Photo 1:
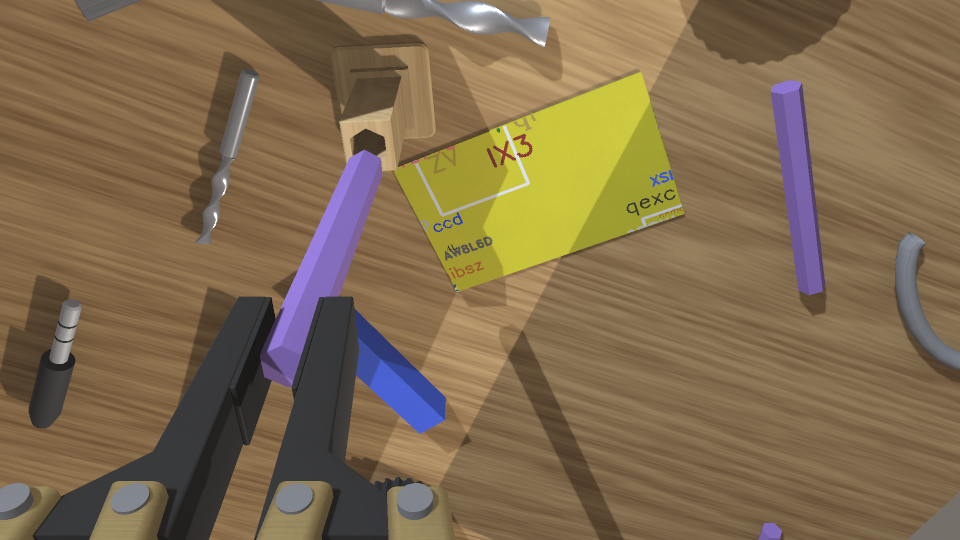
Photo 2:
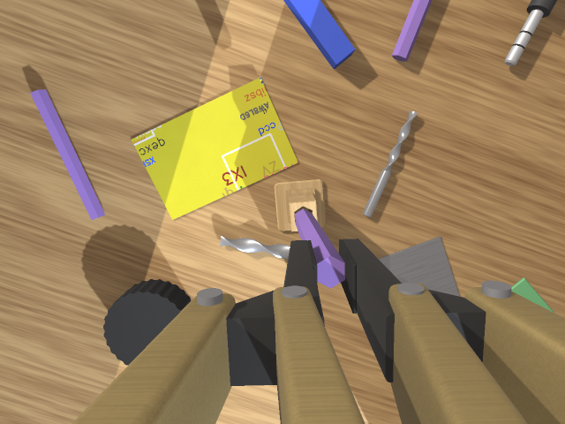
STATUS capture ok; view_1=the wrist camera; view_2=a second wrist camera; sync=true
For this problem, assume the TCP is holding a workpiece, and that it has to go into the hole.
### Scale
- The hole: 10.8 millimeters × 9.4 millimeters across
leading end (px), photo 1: (366, 166)
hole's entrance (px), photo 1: (368, 147)
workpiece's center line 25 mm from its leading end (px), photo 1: (346, 213)
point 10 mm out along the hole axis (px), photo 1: (363, 163)
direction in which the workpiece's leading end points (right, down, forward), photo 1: [0.05, -0.55, 0.83]
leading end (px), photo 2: (303, 218)
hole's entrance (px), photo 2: (303, 216)
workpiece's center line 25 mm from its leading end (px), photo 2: (309, 229)
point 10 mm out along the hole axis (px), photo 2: (304, 220)
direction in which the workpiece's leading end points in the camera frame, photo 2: [-0.04, -0.17, 0.98]
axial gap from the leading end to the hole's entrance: 9.9 mm
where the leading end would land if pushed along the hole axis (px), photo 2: (302, 214)
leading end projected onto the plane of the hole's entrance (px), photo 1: (370, 150)
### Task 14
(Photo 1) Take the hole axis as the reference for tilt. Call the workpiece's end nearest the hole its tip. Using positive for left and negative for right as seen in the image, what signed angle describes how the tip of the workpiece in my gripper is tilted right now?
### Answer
-3°
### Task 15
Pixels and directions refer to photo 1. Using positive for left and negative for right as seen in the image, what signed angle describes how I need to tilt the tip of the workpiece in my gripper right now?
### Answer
3°
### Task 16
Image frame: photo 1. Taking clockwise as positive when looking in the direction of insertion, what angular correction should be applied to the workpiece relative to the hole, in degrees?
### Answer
-3°
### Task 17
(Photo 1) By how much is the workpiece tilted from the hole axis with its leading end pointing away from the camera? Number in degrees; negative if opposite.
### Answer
-1
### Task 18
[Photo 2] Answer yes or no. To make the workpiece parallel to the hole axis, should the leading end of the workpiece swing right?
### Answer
yes
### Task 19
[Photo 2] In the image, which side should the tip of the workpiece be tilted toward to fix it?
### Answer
Right
